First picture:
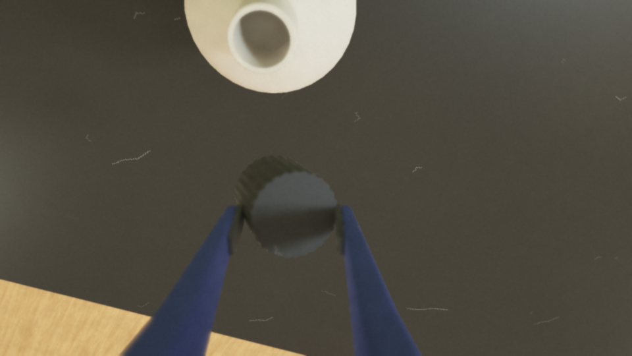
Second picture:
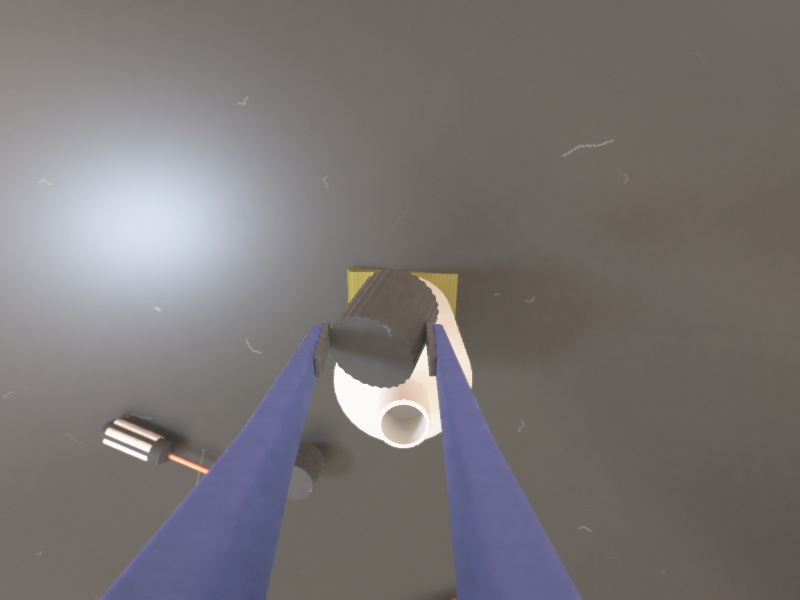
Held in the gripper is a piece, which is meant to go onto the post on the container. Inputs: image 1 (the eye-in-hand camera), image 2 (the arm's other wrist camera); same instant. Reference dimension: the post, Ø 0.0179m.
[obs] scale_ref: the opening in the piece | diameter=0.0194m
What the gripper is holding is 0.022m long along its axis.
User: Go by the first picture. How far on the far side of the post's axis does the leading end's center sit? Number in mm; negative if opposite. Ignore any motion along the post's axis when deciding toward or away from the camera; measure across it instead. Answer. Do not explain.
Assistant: 41.8

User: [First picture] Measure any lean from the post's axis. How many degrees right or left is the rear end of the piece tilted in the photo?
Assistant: 15.2° right.

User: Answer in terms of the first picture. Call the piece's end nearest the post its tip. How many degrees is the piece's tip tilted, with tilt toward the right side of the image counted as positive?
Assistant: -15.2°

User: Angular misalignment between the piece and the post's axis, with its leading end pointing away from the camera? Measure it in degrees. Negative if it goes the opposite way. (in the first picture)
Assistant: 23.0

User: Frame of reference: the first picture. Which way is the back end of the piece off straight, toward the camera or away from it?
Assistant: Toward the camera, by 23.0°.
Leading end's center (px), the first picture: (273, 192)
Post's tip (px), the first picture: (261, 40)
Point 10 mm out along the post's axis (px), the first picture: (257, 52)
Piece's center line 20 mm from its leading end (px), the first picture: (293, 213)
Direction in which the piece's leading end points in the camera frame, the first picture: [-0.34, -0.24, 0.91]
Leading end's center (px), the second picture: (399, 303)
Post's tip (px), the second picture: (403, 424)
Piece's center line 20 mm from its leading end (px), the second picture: (372, 349)
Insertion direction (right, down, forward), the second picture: [0.00, -0.29, 0.96]
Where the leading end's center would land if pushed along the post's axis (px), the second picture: (399, 297)
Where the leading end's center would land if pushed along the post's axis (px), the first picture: (274, 180)

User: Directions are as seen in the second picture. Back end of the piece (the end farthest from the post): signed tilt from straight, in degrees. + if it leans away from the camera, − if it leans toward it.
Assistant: 19.2°

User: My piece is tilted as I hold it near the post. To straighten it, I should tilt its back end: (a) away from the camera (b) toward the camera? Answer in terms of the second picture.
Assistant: b

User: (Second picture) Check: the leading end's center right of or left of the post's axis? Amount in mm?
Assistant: Left, 1.0 mm
